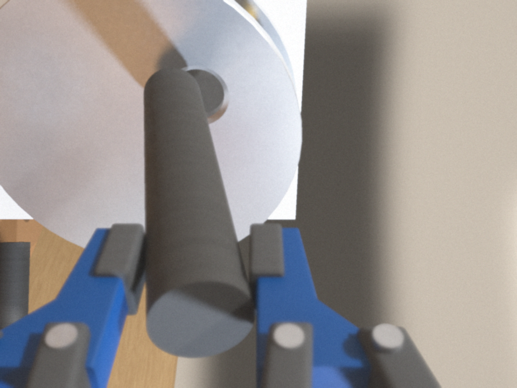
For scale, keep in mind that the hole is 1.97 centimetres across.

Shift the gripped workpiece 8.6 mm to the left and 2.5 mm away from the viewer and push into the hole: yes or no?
No. That move goes the wrong way. Tilt the gripped workpiece's tail end 10° to the left and 4° away from the viewer, pivoting on its tip. Move the gripped workpiece 8.6 mm to the right and 2.5 mm away from the viewer. Then guide it straight in.
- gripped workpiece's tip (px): (172,94)
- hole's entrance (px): (197,96)
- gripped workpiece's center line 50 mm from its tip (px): (181,167)
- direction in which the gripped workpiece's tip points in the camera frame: [-0.19, -0.55, 0.81]
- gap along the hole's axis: 10.4 mm
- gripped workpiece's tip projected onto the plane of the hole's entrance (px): (176,83)
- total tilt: 11°
